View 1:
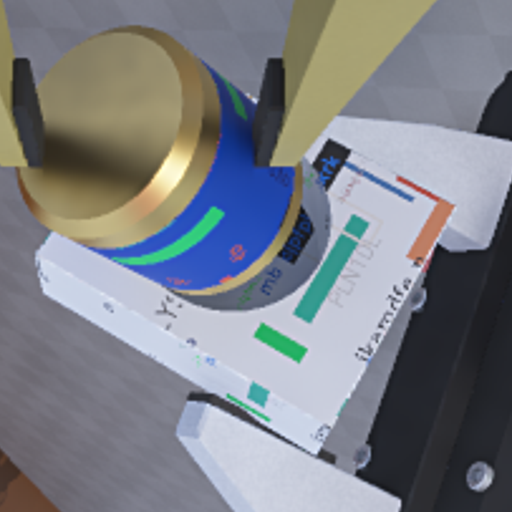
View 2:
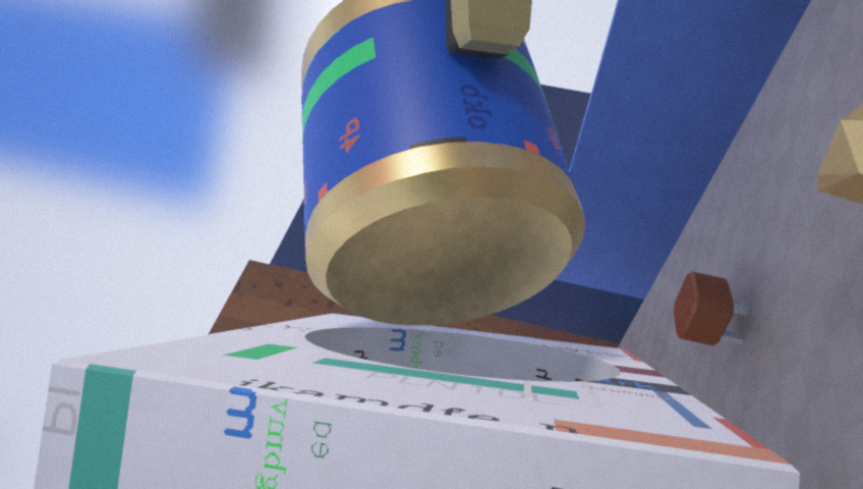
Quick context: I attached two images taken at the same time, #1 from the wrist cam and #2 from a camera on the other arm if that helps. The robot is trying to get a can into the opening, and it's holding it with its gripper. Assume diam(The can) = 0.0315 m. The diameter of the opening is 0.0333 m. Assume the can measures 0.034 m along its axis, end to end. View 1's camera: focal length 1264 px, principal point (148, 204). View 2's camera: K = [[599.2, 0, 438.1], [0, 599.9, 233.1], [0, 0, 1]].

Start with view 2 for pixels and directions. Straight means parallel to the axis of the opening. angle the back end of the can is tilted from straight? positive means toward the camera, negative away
-29.7°
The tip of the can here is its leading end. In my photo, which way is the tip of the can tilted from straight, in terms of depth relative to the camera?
Toward the camera
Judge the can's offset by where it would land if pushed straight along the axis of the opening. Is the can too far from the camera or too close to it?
Too far from the camera, by 1.6 mm.
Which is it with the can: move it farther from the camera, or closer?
Move it closer to the camera, 1.6 mm.
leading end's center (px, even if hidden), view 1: (218, 202)
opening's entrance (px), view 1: (230, 215)
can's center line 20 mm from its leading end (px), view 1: (150, 158)
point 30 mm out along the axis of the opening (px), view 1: (242, 133)
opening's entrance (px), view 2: (460, 349)
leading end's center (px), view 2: (450, 271)
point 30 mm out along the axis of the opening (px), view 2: (488, 78)
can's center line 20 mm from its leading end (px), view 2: (427, 138)
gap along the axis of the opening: 8.2 mm
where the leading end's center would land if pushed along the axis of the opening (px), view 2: (442, 345)
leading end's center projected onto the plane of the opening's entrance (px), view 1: (216, 221)
